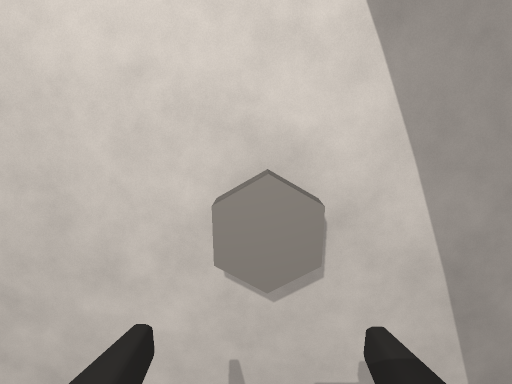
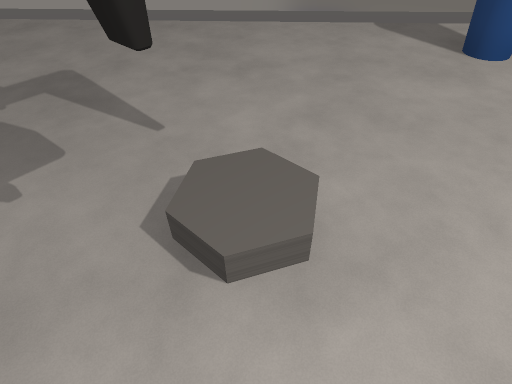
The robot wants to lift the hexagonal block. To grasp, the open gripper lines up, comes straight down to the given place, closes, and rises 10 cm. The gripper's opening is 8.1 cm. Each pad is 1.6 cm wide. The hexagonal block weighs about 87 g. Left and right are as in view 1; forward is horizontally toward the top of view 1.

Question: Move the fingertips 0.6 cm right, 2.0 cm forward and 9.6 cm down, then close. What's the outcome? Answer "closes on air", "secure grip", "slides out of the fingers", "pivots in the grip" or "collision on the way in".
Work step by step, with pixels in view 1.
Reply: Open fingertips: (210, 214) and (325, 214)
Their height above the table: 0.6 cm
Way in: clear.
The fingers overlap it by 1.5 cm from their tips.
Width at the pads: 7.2 cm
Once gripped, the pads press on it head-on.
Weight: about 87 g
Center of mass: (267, 231), 1.1 cm horizontally from the middle of where it's gripped
The pads can hold that.
Answer: secure grip
